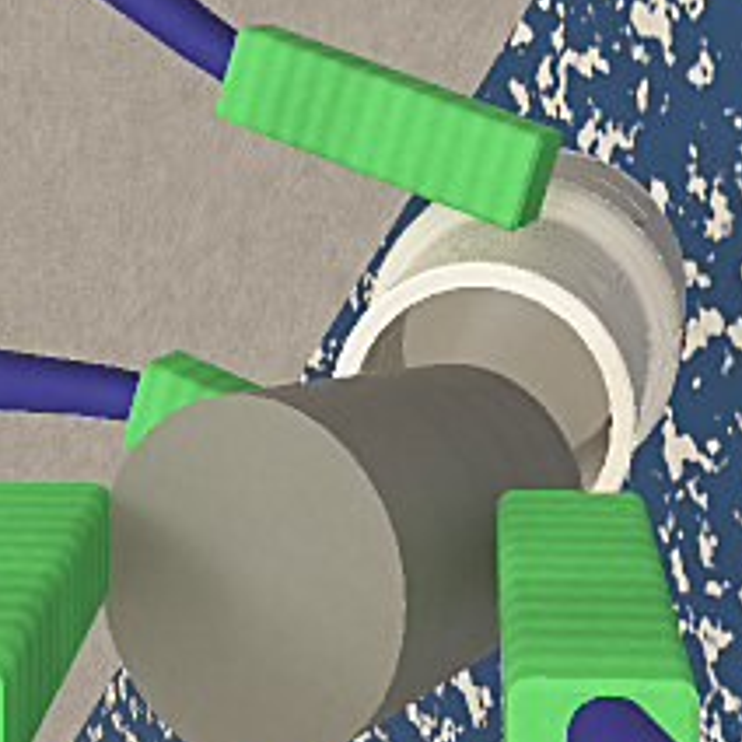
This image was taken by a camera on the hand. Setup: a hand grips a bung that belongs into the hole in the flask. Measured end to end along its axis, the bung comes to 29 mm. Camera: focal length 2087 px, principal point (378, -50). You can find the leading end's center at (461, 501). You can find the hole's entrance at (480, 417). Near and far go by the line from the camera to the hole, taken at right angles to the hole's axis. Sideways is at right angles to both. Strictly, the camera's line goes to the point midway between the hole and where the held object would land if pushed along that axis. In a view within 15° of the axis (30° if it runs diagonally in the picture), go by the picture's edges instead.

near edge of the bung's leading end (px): (514, 382)
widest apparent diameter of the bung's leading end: 282 px
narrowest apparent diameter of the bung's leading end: 234 px
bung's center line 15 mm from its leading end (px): (359, 539)
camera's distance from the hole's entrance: 18.7 cm
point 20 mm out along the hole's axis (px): (449, 477)
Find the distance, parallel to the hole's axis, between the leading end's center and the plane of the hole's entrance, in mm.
Unclear from nearly end-on: probably 16 to 36 mm. A side view would settle it.
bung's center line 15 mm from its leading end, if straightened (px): (433, 561)
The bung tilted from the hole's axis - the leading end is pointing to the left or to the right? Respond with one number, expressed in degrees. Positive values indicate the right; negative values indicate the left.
+21
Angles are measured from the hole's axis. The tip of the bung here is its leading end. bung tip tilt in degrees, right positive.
21
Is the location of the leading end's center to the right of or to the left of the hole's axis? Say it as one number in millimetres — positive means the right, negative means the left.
+2
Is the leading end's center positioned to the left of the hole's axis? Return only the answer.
no
